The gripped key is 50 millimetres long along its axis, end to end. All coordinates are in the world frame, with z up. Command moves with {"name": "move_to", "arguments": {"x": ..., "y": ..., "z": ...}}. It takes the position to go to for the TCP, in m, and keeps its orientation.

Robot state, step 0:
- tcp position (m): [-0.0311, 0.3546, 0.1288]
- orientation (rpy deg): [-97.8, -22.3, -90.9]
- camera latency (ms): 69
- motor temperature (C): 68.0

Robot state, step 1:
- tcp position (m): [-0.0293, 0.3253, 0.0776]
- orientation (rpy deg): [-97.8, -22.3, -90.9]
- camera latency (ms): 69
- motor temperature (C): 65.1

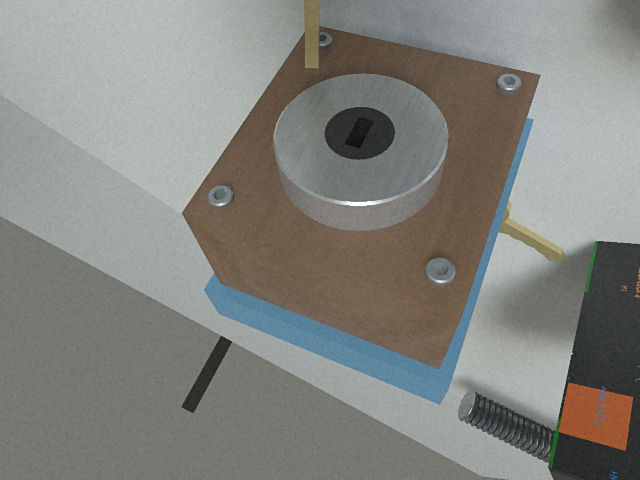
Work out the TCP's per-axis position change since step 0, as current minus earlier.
[0.0018, -0.0293, -0.0512]
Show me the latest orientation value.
[-97.8, -22.3, -90.9]
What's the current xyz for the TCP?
[-0.0293, 0.3253, 0.0776]
